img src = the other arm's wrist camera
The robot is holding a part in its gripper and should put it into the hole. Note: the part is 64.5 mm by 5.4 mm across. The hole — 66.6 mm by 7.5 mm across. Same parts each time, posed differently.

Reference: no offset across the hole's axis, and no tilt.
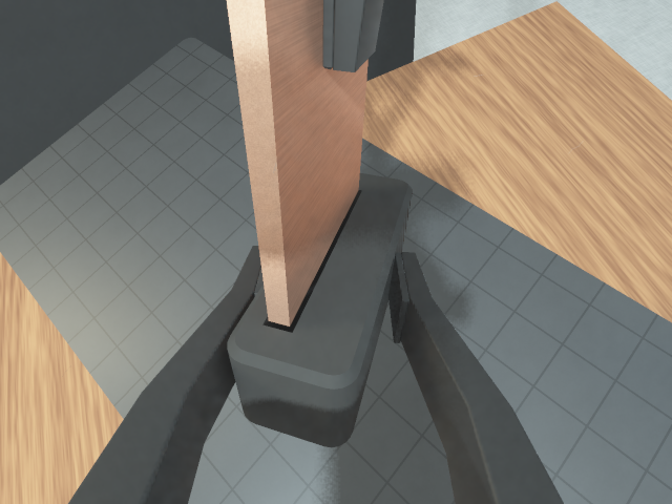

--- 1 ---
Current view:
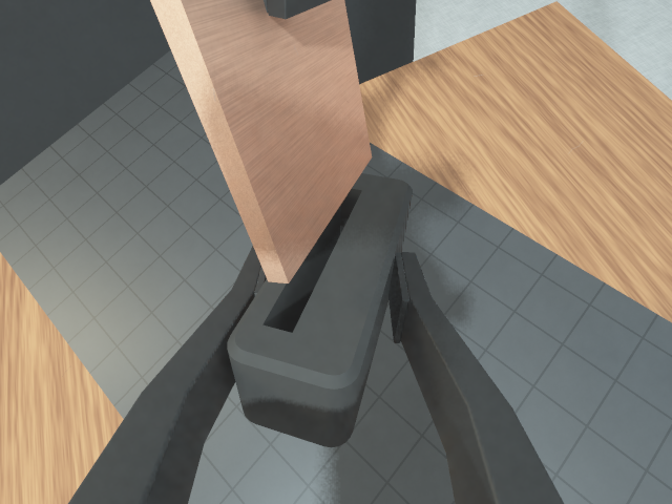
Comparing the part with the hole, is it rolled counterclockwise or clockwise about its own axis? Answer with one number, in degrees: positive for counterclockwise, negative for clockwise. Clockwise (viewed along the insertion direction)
-3.7
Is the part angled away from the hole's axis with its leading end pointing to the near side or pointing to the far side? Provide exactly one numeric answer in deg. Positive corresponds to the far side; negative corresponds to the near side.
-4.7
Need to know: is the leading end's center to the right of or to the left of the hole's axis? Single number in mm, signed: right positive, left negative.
2
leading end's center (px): [330, 207]
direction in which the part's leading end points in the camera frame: [0.22, 0.79, 0.57]

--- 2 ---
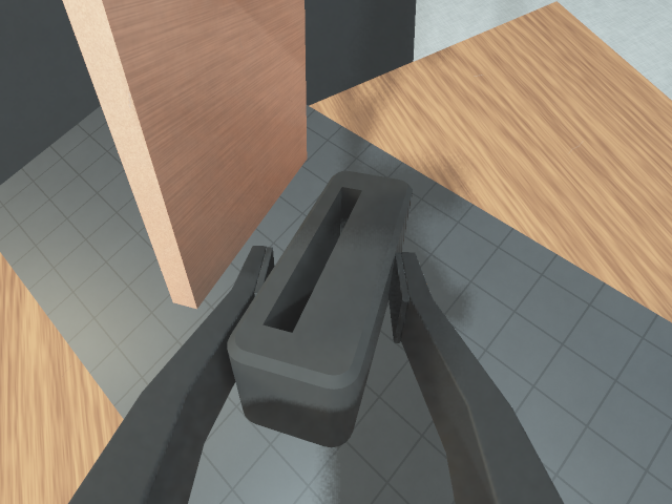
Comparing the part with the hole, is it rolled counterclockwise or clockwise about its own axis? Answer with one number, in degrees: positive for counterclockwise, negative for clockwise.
0.7
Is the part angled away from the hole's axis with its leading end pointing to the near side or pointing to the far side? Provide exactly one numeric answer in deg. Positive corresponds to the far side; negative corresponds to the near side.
1.6
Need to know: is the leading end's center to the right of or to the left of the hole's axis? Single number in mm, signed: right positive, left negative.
-18
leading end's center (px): [255, 215]
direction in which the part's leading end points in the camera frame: [-0.04, 0.75, 0.66]
